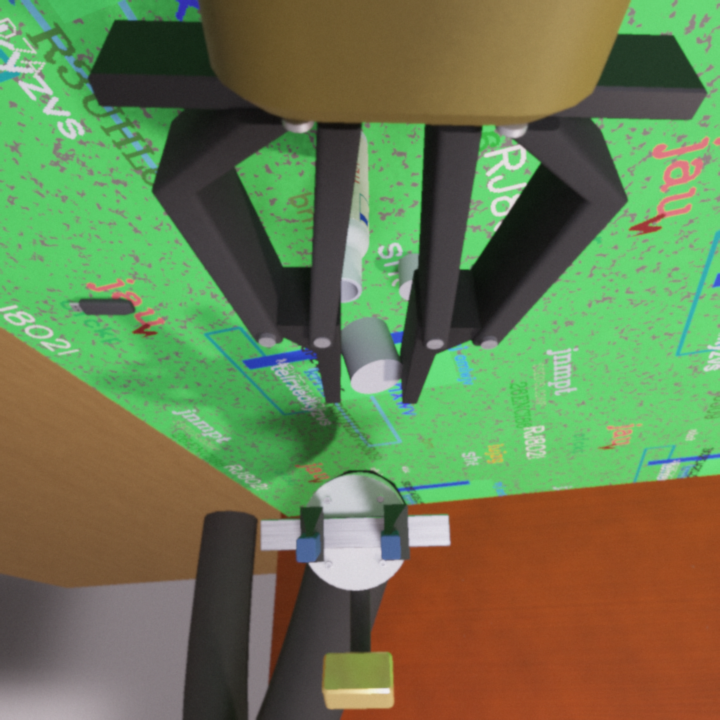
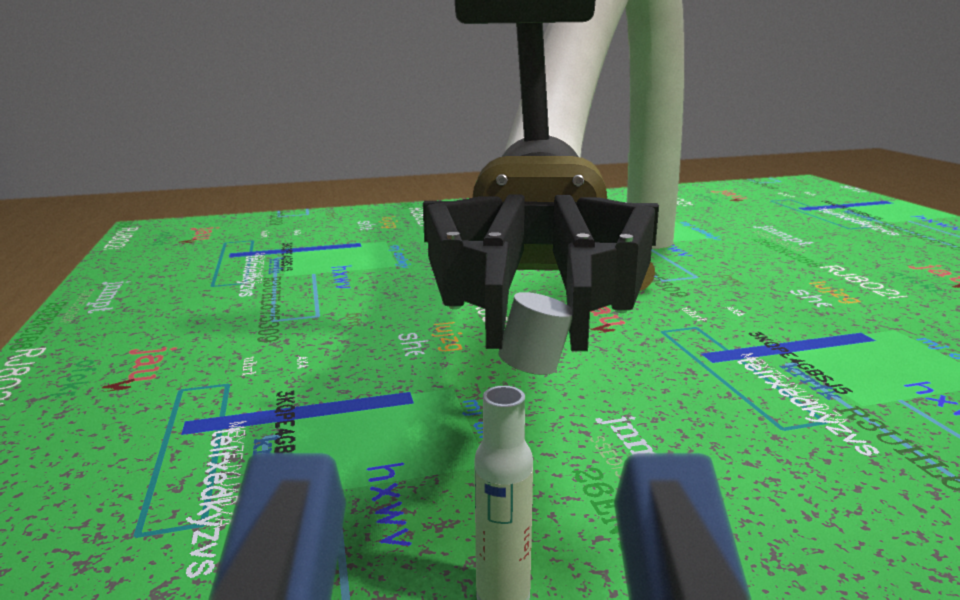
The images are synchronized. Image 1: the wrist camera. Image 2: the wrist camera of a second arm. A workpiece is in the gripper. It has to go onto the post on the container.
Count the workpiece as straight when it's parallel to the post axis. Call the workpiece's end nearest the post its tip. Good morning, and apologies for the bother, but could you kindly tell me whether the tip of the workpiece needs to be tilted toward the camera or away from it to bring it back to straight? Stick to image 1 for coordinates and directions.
Toward
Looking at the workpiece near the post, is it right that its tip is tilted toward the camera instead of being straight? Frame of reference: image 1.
No
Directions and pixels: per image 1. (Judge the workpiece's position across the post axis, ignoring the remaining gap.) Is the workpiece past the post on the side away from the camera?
Yes
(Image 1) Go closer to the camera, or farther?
Closer.
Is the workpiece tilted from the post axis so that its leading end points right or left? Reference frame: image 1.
Left
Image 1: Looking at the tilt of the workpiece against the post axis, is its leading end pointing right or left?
Left
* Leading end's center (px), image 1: (362, 334)
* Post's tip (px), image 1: (342, 291)
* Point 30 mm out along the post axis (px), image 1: (341, 359)
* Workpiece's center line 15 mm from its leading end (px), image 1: (374, 366)
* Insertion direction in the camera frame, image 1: [0.00, -0.85, 0.53]
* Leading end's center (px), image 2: (527, 361)
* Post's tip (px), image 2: (504, 395)
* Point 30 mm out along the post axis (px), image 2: (504, 312)
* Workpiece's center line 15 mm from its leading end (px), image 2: (540, 318)
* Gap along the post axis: 15.7 mm
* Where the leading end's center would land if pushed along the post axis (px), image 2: (526, 404)
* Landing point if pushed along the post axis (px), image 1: (362, 300)
